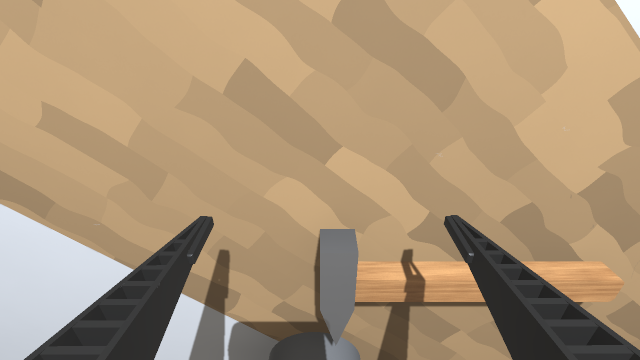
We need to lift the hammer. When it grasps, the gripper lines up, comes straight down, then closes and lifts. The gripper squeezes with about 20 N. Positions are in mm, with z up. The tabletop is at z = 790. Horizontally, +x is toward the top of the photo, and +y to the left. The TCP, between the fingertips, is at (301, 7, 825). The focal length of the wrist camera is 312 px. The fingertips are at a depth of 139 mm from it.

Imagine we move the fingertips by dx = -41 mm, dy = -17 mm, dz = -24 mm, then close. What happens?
It's held firmly, and lifts cleanly.

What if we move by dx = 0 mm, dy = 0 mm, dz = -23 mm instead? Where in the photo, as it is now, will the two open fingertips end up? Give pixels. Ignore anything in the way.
(226, 194) and (428, 193)

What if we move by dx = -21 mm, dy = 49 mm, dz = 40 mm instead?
(57, 331) and (337, 330)

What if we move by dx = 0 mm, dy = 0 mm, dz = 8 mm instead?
(207, 231) and (449, 230)

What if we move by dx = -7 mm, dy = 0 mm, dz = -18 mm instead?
(226, 210) and (429, 209)

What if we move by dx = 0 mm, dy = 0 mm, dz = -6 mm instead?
(217, 212) and (439, 211)

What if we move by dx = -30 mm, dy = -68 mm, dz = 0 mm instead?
(361, 270) and (571, 269)

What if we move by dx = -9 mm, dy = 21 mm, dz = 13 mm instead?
(158, 256) and (401, 255)
